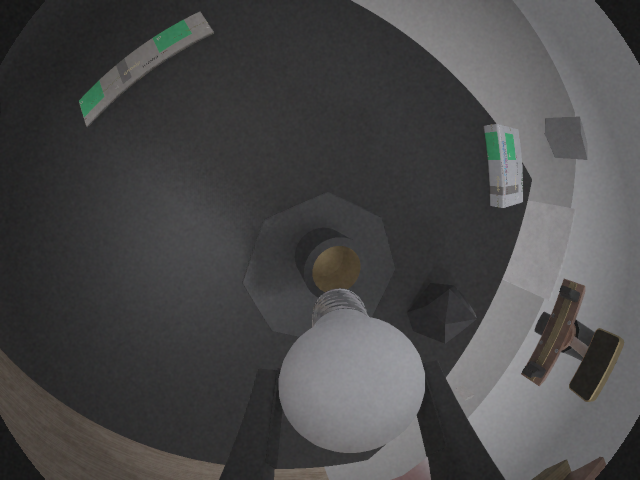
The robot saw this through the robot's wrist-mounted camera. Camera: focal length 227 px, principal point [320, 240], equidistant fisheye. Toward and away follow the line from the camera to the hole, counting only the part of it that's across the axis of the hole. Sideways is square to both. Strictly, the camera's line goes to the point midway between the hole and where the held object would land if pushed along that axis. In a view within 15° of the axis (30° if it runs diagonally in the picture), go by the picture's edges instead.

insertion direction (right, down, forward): [-0.27, -0.23, 0.94]
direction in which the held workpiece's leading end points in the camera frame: [0.00, -0.12, 0.99]
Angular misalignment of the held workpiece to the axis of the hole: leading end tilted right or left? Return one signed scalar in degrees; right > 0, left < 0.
9
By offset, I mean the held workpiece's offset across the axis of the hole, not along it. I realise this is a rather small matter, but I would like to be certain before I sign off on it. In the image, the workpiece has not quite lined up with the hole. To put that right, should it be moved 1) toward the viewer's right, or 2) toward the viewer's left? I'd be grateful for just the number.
1
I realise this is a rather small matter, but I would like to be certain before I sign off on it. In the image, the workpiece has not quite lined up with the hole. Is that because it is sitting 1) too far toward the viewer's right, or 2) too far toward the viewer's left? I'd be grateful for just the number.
2
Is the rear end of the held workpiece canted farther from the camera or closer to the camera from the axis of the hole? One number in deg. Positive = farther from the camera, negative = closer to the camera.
-15
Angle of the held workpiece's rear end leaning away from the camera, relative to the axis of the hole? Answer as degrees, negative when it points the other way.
-15
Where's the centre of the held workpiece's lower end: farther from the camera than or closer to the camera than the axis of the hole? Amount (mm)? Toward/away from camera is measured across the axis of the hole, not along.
10.7 mm farther
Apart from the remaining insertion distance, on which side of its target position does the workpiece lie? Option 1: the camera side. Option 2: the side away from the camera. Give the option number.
2
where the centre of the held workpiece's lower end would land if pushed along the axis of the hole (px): [329, 298]
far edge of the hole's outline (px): [350, 287]
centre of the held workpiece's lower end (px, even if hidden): [338, 311]
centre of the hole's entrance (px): [337, 270]
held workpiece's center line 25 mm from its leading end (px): [343, 336]
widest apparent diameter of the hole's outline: 51 px
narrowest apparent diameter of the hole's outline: 44 px
